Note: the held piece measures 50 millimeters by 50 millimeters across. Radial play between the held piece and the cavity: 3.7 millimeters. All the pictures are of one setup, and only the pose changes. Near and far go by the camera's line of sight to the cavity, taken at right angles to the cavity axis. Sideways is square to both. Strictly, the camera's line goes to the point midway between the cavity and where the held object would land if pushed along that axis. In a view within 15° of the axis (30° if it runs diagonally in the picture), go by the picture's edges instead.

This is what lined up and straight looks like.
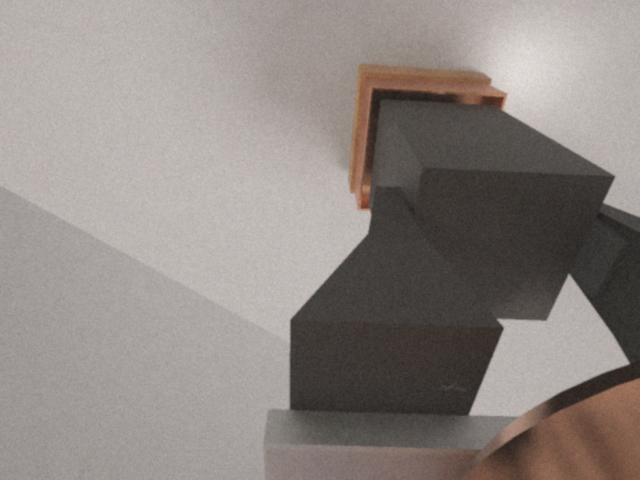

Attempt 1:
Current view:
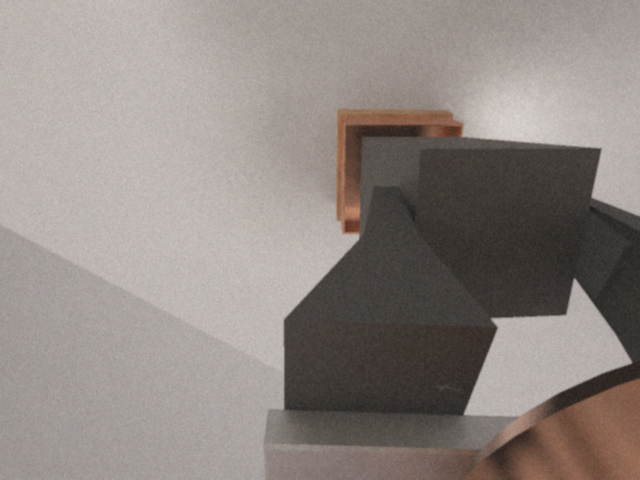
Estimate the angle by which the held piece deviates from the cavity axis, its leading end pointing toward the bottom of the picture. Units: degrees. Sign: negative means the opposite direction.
7
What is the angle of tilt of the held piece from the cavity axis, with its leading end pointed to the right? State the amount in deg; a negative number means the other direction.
-5
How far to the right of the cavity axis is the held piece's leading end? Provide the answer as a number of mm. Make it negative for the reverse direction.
2.4
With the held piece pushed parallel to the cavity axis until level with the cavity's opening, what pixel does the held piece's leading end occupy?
(404, 181)
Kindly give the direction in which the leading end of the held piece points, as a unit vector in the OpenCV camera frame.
[-0.09, -0.30, 0.95]

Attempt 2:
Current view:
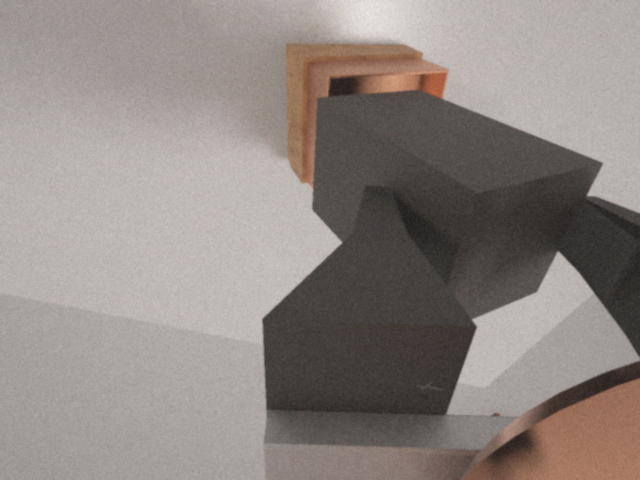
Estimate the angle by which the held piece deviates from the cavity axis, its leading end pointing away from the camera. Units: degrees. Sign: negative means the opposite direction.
-5
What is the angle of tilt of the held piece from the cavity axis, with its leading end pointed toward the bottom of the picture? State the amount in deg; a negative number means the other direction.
4
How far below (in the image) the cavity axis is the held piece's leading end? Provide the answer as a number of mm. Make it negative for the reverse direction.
9.5
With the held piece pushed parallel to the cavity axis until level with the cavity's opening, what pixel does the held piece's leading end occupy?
(355, 143)
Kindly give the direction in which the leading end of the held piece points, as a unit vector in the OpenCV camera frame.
[-0.46, -0.54, 0.71]

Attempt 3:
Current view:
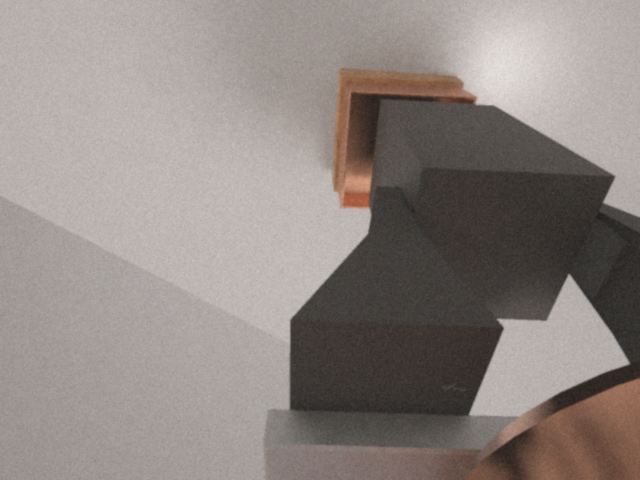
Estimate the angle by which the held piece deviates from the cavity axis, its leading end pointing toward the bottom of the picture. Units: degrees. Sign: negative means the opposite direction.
0
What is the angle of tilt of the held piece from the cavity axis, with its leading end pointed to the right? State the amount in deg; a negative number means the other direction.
2
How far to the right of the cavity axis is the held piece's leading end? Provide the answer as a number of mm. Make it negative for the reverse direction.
7.9
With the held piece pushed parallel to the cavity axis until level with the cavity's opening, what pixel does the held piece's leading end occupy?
(420, 149)
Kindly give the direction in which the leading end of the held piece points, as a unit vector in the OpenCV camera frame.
[0.00, -0.53, 0.85]

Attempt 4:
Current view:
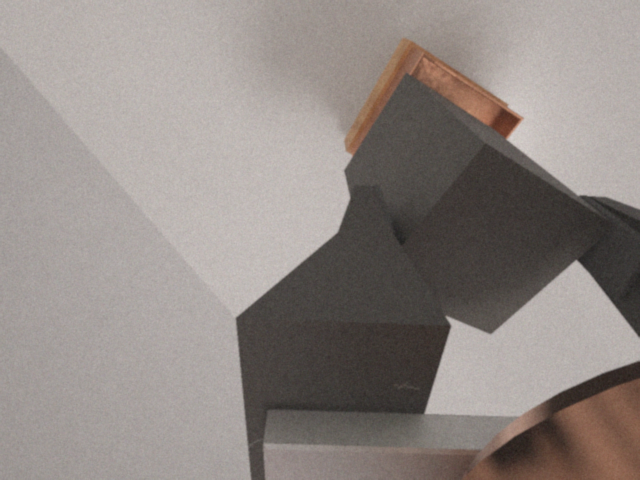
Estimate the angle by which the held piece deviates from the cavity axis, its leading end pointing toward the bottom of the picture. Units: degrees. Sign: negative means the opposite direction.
-3
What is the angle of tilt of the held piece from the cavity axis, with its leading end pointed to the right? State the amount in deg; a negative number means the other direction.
-3
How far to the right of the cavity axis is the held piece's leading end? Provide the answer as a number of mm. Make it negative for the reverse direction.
-12.4
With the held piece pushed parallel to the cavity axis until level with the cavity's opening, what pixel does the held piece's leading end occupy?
(411, 141)
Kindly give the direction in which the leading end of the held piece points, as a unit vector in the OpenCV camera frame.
[-0.05, -0.57, 0.82]

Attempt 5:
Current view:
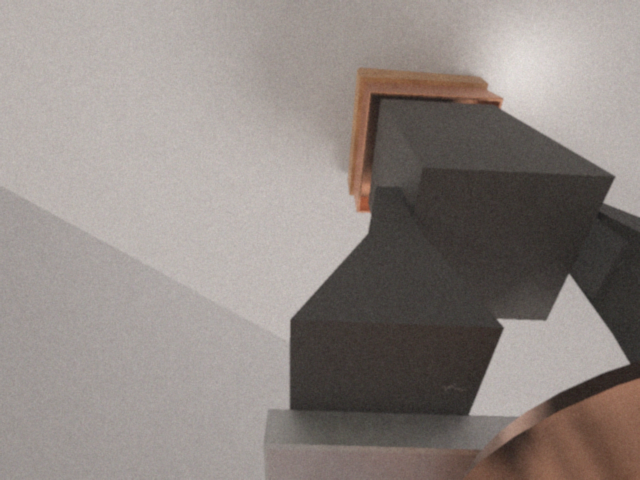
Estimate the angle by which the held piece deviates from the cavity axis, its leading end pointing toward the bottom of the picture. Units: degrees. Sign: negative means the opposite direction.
0
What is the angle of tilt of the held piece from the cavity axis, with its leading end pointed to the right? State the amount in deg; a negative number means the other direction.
0
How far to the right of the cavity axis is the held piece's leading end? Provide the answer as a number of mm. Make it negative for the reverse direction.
0.1
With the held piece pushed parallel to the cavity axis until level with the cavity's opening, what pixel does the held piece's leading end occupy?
(425, 155)
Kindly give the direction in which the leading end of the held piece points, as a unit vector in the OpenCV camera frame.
[0.00, -0.53, 0.85]

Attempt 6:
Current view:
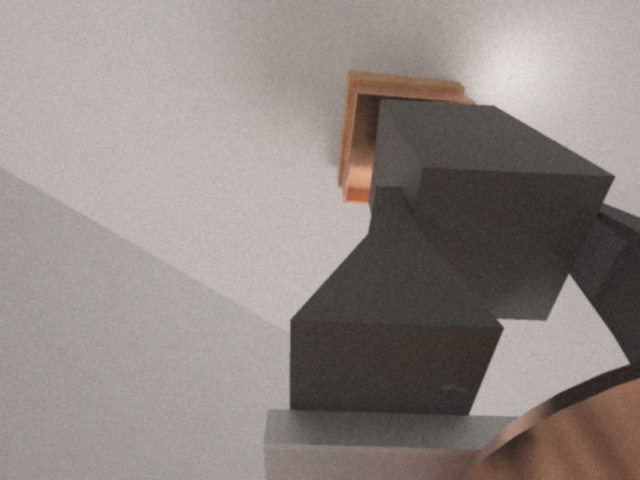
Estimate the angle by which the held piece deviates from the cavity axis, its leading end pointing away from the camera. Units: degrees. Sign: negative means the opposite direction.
0
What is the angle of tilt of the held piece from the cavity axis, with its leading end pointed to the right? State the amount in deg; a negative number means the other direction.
0
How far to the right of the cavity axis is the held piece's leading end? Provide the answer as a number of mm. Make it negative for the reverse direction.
8.4
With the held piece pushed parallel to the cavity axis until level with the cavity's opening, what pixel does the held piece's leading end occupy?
(416, 142)
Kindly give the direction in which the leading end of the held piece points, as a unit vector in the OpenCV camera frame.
[0.00, -0.53, 0.85]

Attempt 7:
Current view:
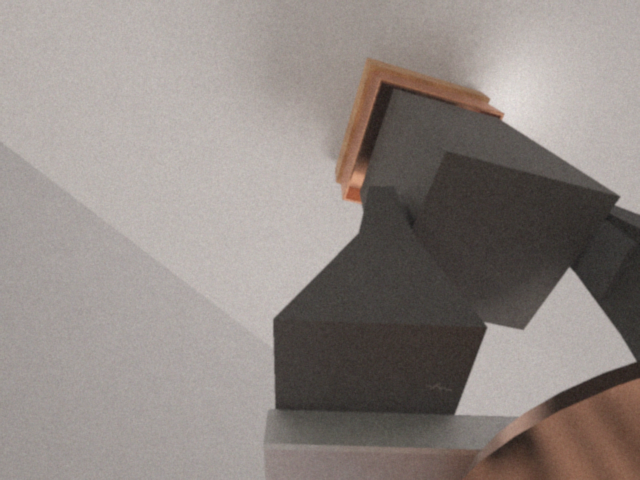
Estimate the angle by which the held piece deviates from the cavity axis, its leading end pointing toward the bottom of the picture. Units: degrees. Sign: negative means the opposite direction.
0
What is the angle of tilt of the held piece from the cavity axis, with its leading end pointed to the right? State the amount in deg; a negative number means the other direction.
0
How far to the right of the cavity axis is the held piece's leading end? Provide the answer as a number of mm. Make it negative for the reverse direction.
2.2
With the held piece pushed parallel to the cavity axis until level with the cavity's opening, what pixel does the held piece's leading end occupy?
(424, 155)
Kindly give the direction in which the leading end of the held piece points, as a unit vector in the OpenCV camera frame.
[0.00, -0.53, 0.85]
